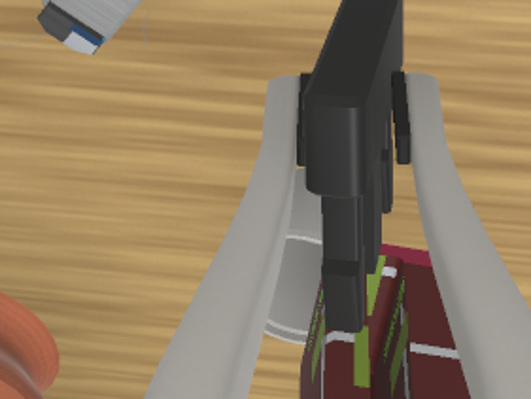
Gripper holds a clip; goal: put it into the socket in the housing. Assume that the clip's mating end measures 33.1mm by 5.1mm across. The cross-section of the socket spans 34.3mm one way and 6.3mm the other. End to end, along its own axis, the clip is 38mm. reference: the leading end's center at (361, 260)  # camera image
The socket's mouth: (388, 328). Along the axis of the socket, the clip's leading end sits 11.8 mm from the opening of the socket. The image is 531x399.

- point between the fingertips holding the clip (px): (352, 83)
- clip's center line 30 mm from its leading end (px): (358, 81)
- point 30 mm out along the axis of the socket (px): (431, 161)
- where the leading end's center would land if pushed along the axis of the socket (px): (345, 324)
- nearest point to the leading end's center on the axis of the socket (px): (404, 264)
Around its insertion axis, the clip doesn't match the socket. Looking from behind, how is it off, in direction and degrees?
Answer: Clockwise by 10.7°
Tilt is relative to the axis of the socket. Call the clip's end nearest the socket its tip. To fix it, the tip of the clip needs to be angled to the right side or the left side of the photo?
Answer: It needs to be angled to the left side.
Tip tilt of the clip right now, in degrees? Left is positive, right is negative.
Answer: -12.2°
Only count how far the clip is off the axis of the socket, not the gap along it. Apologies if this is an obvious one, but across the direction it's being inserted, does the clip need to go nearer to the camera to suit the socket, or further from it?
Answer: further
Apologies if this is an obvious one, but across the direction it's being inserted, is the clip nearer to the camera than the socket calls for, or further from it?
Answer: nearer
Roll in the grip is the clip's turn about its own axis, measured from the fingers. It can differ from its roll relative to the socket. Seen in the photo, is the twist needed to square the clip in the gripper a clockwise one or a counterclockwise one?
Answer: It's a counterclockwise twist.
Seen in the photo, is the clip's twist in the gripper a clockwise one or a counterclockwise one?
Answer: It's a clockwise twist.
